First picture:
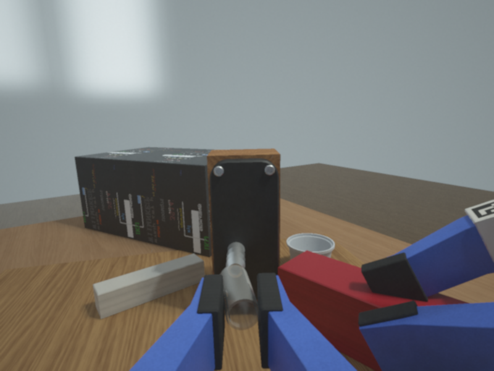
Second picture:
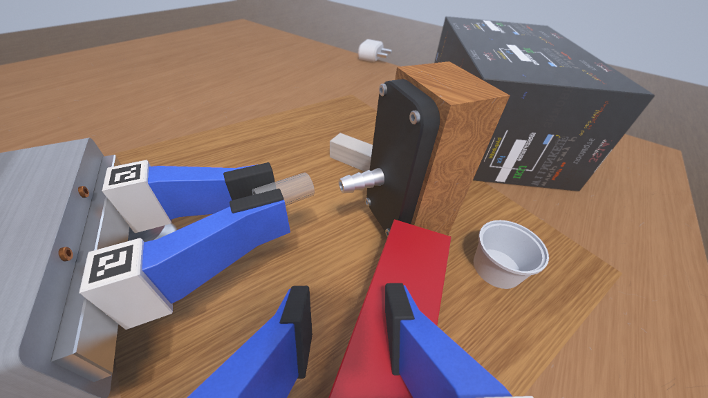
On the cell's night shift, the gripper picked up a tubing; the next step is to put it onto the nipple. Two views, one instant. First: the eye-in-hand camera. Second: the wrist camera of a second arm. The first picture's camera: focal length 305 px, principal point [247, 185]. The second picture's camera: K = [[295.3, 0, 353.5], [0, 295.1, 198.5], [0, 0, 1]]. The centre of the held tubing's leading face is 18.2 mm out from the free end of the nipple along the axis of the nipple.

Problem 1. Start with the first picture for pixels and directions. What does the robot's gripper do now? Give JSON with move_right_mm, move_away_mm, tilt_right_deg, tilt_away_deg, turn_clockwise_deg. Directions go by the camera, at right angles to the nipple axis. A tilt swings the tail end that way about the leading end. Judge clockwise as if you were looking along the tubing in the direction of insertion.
{"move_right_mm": 0.9, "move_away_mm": 6.2, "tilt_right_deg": -9, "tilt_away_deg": 1, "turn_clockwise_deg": 0}
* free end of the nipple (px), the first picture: [235, 270]
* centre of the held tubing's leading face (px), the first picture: [233, 277]
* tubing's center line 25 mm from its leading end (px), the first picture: [242, 310]
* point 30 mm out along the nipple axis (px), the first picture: [234, 305]
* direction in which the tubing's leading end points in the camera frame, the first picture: [-0.18, -0.21, 0.96]
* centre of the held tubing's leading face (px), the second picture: [309, 184]
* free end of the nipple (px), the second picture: [341, 186]
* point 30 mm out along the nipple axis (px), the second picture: [288, 198]
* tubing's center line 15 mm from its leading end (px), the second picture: [282, 193]
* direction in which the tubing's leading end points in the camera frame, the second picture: [0.83, -0.33, 0.44]
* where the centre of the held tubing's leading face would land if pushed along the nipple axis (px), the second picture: [341, 176]
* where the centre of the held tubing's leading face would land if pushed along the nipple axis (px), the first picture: [234, 259]
